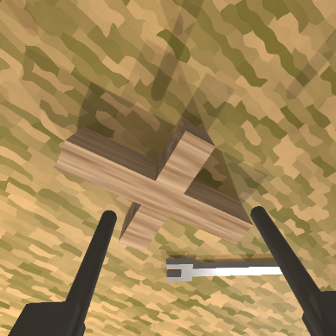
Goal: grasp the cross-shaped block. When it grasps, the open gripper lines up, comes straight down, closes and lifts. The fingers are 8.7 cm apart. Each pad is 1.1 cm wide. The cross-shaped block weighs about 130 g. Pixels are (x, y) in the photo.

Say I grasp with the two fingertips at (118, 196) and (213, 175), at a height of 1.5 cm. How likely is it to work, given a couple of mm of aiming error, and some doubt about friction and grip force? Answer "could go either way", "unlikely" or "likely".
likely
